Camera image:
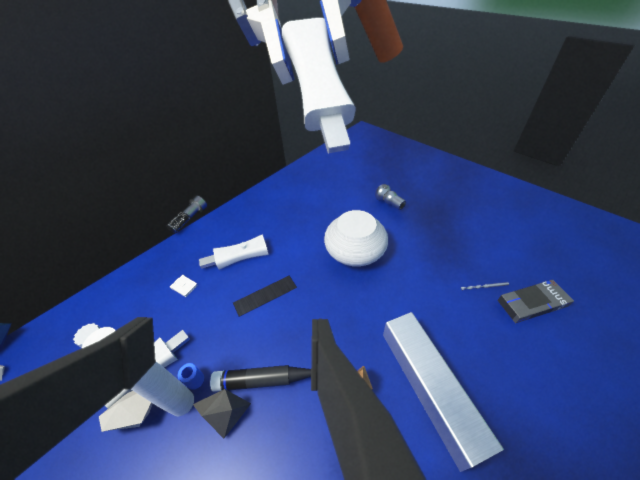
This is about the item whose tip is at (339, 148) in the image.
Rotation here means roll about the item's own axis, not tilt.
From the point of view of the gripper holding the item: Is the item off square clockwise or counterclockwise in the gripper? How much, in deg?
counterclockwise, 17°
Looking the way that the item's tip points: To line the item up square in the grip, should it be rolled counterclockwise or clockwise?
clockwise
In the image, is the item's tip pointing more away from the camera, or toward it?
toward
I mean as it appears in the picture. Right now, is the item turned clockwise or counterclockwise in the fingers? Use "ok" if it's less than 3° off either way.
clockwise
